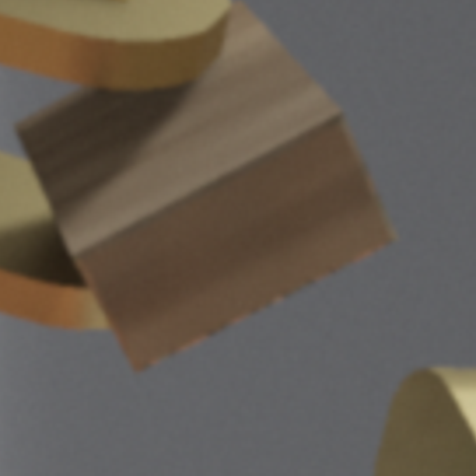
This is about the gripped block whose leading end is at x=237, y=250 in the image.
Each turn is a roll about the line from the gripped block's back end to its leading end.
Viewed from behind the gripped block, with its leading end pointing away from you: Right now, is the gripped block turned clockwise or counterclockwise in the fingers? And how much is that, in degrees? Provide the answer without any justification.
32 degrees clockwise
